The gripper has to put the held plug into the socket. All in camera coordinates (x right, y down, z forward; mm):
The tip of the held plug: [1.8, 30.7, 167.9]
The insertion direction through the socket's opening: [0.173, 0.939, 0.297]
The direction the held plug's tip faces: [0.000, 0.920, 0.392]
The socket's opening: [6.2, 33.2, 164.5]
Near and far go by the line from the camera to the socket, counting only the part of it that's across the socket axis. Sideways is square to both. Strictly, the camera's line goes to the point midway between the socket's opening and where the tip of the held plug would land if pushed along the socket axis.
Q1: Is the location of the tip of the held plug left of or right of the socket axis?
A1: left

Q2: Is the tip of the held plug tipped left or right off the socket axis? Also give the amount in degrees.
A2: left, 10°

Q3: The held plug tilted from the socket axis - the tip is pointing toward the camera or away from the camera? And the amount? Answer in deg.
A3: away, 6°

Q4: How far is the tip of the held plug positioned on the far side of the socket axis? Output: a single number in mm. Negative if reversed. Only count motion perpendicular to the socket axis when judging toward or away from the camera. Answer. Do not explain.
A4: 4.2
